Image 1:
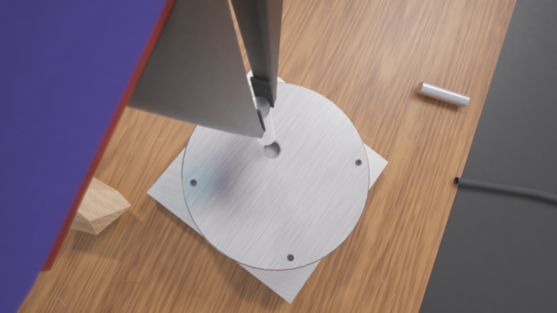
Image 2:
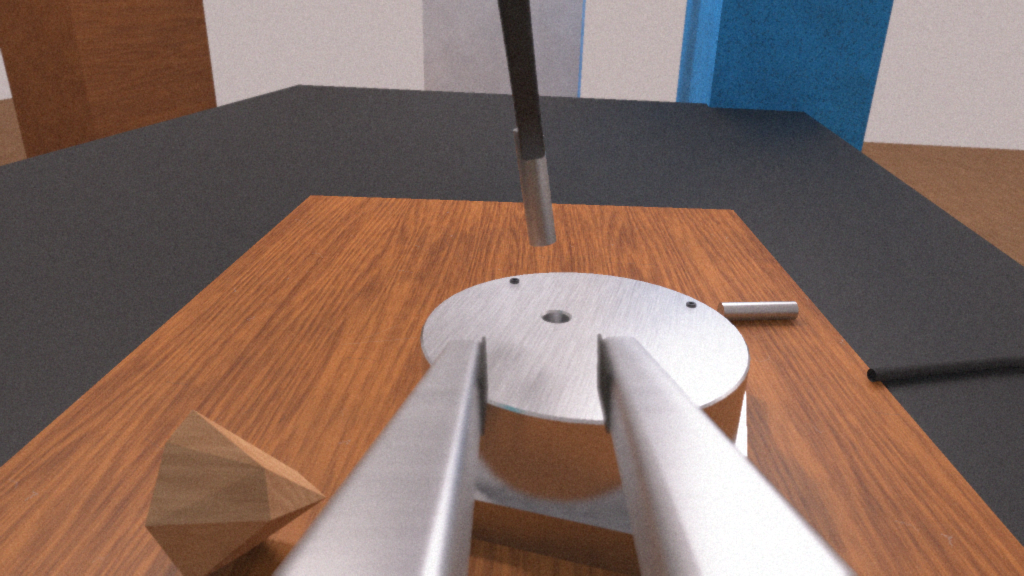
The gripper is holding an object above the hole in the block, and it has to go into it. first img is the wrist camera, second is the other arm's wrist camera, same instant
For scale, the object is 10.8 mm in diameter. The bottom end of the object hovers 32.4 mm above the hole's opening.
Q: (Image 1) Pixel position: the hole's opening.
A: (272, 149)
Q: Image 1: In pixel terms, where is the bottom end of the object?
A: (266, 136)
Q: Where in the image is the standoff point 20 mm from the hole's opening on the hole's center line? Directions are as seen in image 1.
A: (275, 143)
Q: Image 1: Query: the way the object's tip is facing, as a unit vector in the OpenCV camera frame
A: [0.04, 0.21, 0.98]
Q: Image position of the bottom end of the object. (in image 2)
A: (542, 241)
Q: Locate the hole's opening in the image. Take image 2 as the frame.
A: (556, 316)
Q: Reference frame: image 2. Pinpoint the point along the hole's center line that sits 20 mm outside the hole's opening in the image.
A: (558, 271)
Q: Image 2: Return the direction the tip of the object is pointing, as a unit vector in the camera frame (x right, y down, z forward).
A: [0.14, 0.91, 0.38]
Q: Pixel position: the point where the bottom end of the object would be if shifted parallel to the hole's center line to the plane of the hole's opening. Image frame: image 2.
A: (539, 316)
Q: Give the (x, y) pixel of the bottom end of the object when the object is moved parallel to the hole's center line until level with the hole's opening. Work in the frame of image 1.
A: (262, 146)
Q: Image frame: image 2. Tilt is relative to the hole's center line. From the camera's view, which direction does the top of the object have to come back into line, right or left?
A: Right
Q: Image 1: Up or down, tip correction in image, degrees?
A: Up 3.5°
